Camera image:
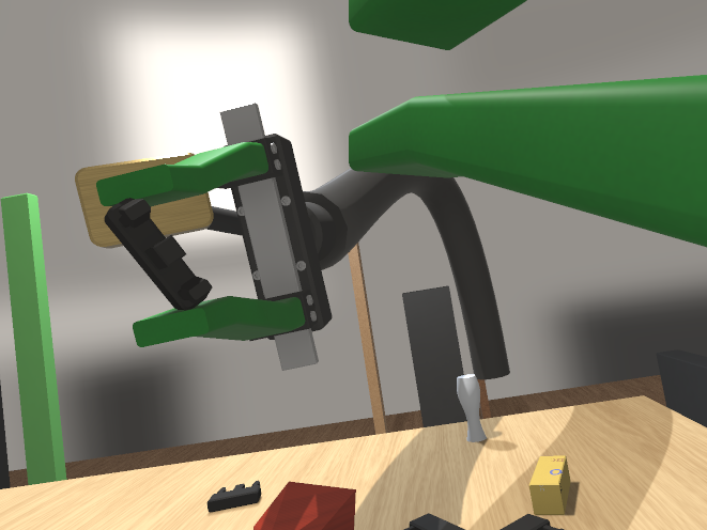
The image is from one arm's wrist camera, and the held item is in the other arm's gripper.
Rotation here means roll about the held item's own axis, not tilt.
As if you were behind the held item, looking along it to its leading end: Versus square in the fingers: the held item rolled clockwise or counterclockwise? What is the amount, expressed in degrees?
clockwise, 23°
